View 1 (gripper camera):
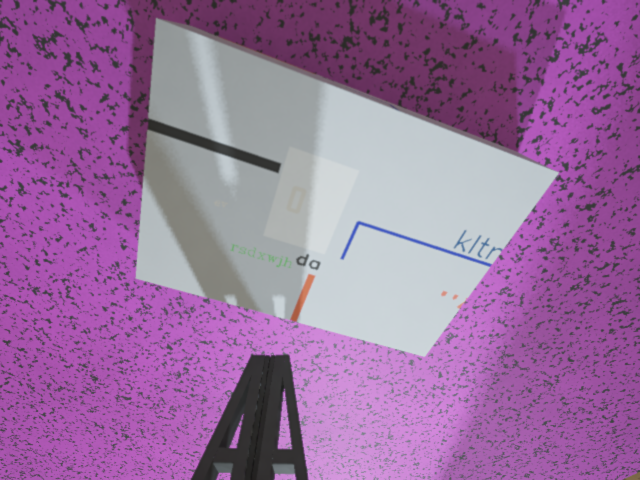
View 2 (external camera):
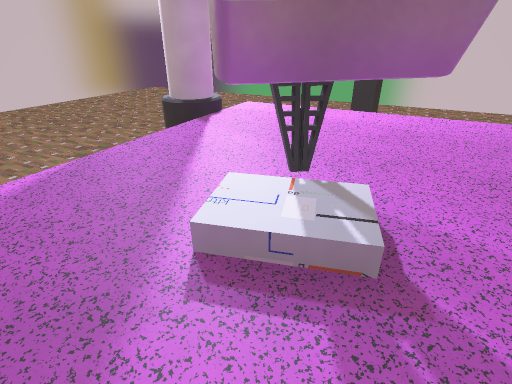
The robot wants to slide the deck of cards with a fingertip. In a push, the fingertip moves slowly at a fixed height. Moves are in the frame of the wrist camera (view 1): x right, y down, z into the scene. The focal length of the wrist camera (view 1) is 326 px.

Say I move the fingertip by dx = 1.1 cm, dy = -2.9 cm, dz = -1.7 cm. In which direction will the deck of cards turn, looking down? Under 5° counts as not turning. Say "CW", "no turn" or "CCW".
no turn
